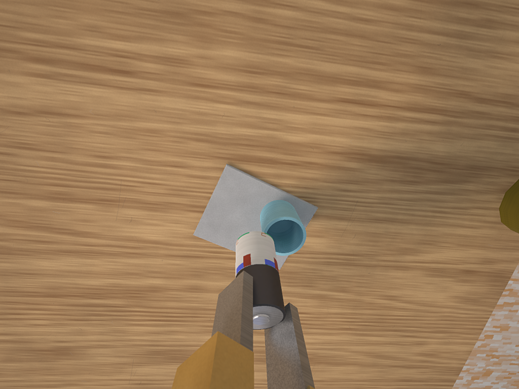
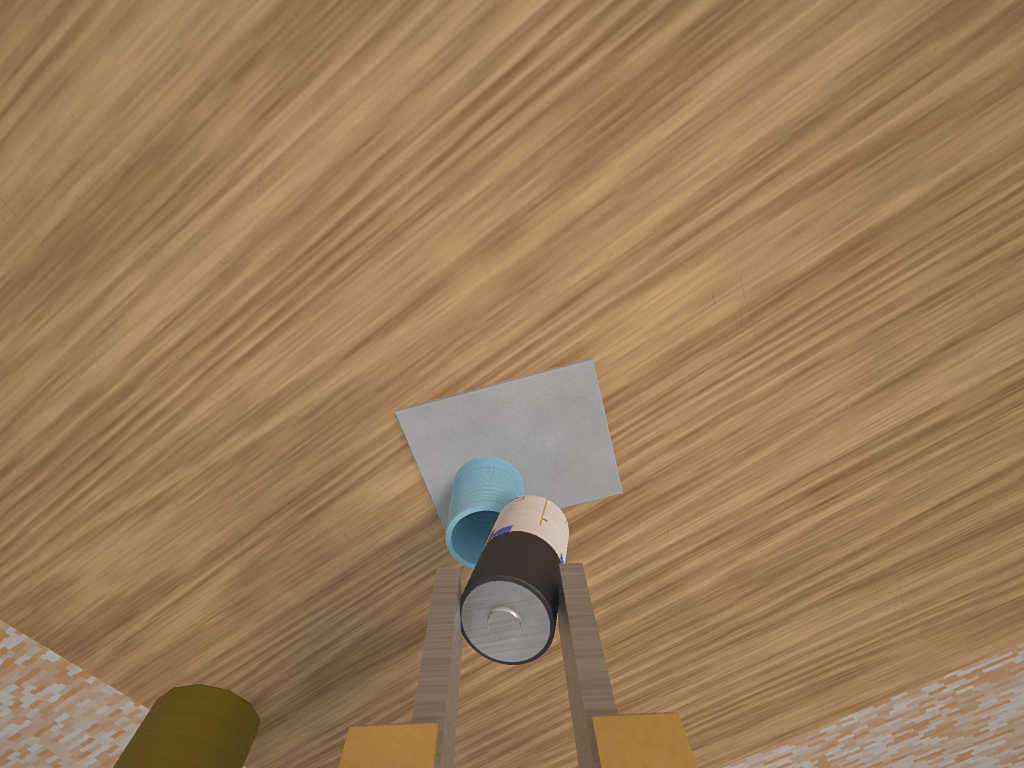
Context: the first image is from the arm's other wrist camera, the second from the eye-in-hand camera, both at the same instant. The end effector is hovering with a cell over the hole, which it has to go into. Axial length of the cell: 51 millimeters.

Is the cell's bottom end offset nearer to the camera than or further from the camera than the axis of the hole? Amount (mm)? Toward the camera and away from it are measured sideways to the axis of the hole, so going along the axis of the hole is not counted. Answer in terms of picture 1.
nearer, 5.5 mm
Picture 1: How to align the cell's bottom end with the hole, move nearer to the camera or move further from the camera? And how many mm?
further, 5.5 mm
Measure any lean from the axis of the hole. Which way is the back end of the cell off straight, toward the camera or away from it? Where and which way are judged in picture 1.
Away from the camera, by 17°.
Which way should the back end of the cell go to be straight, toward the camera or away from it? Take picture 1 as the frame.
Toward the camera, by 17°.
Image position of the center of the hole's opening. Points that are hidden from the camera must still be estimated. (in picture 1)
[284, 236]
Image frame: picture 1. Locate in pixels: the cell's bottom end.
[254, 244]
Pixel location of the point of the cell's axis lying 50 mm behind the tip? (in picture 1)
[260, 318]
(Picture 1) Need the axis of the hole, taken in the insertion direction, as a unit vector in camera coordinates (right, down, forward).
[-0.06, -0.32, 0.94]
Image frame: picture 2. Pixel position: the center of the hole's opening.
[486, 539]
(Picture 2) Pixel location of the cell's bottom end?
[532, 528]
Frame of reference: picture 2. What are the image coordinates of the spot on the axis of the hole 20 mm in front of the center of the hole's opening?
[485, 578]
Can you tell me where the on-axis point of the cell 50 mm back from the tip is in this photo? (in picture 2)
[504, 622]
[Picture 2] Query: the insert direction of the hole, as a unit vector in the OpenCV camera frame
[-0.03, -0.40, 0.92]
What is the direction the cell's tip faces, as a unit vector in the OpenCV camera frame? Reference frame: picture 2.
[0.19, -0.19, 0.96]
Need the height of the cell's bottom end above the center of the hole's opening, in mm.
11.2 mm
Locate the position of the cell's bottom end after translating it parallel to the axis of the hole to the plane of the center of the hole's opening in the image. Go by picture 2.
[530, 508]
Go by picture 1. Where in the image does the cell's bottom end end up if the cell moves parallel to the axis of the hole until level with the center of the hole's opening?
[254, 236]
